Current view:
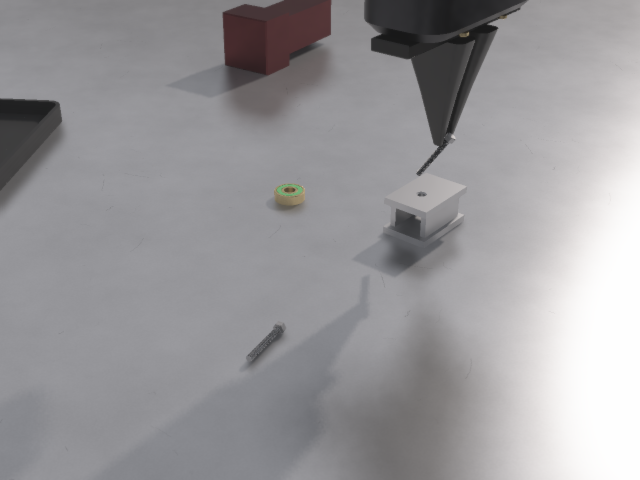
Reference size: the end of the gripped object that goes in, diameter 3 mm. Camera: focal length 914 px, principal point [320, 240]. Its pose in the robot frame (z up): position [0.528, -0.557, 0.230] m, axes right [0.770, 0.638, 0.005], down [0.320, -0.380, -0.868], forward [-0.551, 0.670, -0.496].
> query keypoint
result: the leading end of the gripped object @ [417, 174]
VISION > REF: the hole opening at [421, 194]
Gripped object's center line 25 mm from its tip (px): [449, 138]
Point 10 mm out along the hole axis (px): [422, 176]
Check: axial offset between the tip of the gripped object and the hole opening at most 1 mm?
No
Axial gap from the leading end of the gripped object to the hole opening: 12.5 mm
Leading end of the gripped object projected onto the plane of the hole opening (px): [416, 196]
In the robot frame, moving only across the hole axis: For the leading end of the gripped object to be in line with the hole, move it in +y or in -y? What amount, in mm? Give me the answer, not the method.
+y, 3.9 mm
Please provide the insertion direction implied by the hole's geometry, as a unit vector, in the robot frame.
[0.00, 0.00, -1.00]
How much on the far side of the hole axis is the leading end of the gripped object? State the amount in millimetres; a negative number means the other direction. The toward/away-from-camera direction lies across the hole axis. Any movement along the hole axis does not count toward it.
-3.1
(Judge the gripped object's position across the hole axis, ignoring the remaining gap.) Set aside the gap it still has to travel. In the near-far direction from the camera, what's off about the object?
It's too near the camera.
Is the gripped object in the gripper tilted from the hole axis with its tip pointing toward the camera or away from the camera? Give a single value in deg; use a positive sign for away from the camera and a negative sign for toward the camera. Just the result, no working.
2
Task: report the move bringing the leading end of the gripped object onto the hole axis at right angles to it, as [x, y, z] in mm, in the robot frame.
[0.3, 3.9, 0.0]
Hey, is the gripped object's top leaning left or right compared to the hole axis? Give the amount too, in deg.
Right, 35 deg
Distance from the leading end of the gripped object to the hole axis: 4.0 mm
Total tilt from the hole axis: 35 deg
